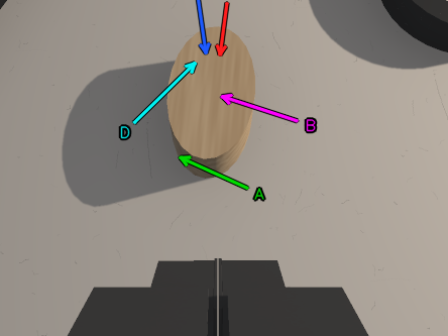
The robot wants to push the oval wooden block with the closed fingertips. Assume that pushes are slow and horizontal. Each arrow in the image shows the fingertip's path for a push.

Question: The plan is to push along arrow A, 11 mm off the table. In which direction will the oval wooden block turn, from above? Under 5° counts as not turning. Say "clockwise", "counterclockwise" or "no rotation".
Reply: clockwise
